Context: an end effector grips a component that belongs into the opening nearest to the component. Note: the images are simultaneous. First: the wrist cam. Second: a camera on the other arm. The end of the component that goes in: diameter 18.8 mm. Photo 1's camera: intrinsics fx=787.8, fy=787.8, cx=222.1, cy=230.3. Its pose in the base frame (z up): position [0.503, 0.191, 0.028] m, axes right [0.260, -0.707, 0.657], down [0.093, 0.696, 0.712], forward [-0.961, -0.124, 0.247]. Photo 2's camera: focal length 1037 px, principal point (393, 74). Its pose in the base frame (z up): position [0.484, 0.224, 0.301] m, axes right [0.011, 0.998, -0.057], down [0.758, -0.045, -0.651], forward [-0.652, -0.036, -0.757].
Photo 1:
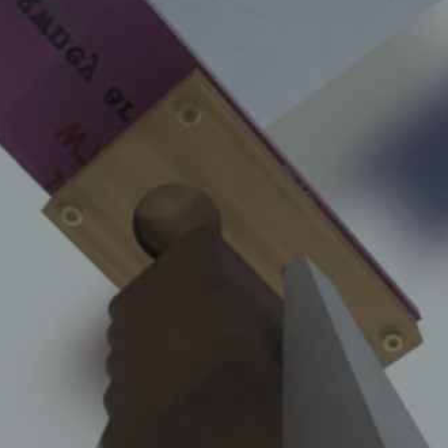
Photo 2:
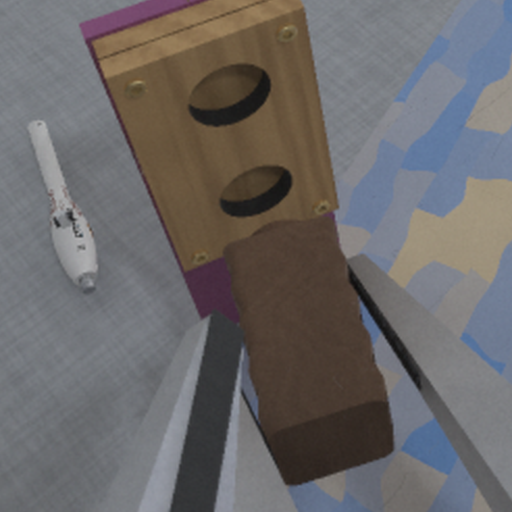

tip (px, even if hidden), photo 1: (196, 297)
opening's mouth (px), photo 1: (177, 225)
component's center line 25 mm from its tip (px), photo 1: (208, 355)
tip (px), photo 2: (280, 242)
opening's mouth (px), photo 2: (256, 191)
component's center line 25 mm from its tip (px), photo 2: (302, 323)
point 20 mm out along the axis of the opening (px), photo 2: (282, 248)
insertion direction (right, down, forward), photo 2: [-0.42, -0.67, 0.61]
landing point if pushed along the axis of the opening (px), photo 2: (249, 173)
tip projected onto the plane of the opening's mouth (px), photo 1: (205, 251)

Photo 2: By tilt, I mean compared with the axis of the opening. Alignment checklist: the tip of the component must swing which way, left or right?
left

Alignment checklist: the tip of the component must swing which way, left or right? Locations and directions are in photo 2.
left

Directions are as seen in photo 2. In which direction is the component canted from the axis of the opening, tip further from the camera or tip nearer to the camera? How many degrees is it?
further, 5.8 degrees

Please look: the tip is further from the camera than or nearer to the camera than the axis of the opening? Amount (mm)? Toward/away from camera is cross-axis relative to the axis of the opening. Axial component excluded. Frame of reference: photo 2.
nearer, 9 mm

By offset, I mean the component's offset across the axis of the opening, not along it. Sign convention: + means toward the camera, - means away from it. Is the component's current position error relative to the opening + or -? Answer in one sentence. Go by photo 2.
The error is +.

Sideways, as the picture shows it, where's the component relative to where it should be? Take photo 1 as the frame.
Too far right

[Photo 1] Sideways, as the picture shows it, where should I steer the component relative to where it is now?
Further left
